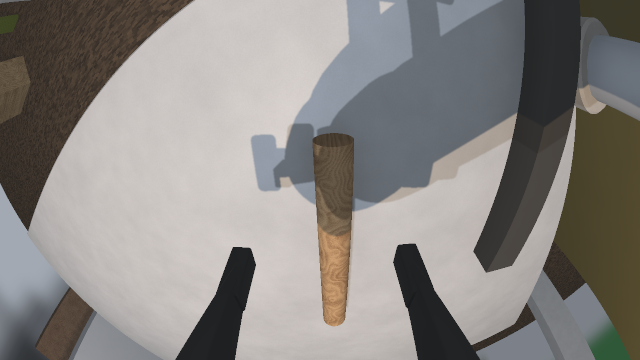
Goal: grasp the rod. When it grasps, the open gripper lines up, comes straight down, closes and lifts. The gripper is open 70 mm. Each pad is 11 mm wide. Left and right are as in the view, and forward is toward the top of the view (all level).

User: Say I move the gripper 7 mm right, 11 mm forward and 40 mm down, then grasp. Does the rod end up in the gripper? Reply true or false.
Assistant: false

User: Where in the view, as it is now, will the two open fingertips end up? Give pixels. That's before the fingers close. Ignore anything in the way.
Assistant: (276, 196) and (392, 193)

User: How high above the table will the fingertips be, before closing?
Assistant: 22 mm

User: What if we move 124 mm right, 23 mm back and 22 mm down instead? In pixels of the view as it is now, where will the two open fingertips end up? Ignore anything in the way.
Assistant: (452, 249) and (519, 237)

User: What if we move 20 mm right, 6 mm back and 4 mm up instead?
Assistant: (293, 273) and (429, 264)
